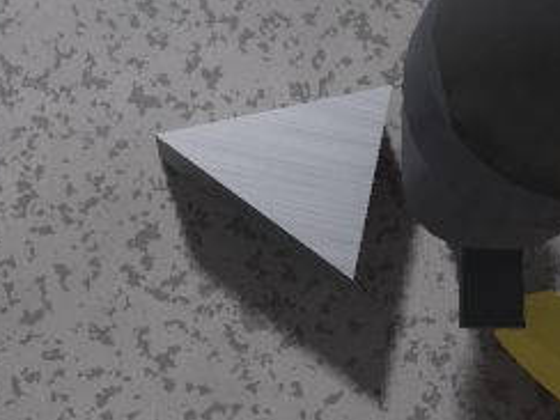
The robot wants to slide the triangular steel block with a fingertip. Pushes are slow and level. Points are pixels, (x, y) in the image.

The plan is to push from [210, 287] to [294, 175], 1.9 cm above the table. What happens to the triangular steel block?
It slides along with almost no turn.
